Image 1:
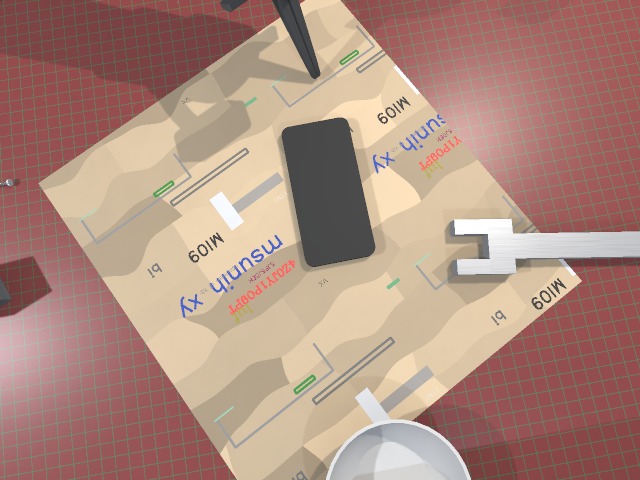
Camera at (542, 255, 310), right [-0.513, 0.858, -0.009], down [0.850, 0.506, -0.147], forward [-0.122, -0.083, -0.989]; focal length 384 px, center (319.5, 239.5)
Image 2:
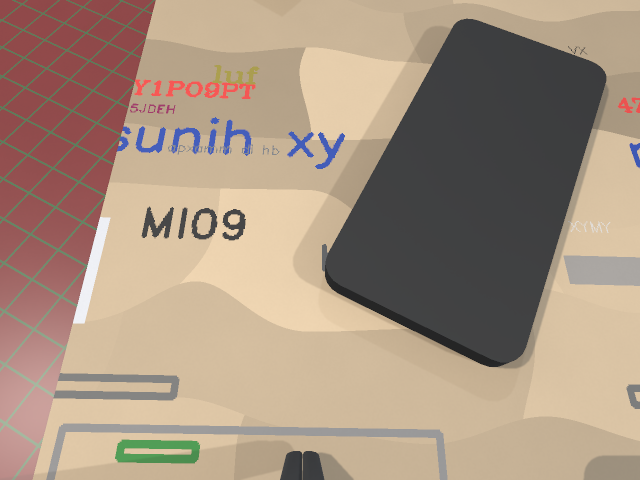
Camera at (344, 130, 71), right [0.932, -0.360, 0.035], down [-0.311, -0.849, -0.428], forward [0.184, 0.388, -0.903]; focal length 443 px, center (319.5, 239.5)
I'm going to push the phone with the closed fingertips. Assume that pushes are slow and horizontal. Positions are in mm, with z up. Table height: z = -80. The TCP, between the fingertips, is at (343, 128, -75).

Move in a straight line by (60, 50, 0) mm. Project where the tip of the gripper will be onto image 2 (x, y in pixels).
(410, 249)

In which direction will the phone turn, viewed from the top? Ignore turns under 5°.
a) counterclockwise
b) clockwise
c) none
c
